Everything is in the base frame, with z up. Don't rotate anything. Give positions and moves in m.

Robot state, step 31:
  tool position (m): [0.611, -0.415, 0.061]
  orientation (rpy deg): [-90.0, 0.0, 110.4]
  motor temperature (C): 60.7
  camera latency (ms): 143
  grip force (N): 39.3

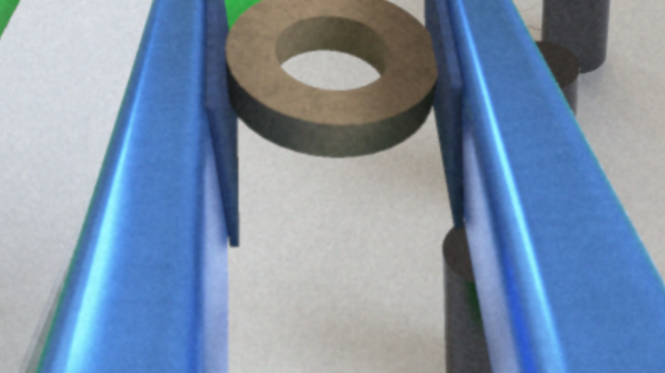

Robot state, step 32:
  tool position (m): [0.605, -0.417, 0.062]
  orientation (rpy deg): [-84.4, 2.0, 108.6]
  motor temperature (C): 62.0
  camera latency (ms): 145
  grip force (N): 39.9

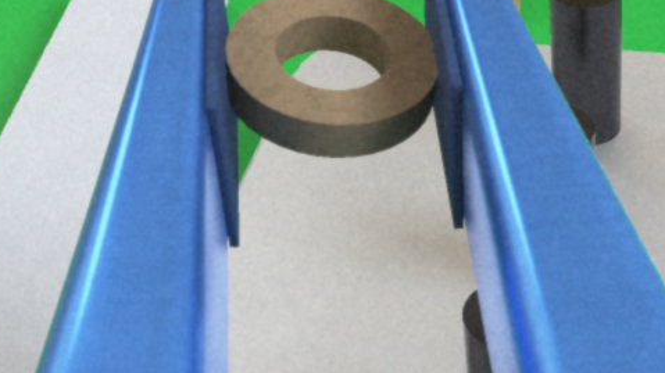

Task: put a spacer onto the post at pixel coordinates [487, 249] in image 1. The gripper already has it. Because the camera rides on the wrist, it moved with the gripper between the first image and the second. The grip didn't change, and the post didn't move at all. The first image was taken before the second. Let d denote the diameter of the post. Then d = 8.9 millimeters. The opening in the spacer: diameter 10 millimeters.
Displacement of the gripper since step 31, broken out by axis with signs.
[-0.006, -0.002, 0.001]

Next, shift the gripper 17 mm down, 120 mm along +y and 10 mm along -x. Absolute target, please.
[0.595, -0.297, 0.045]

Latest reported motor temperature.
62.0 C
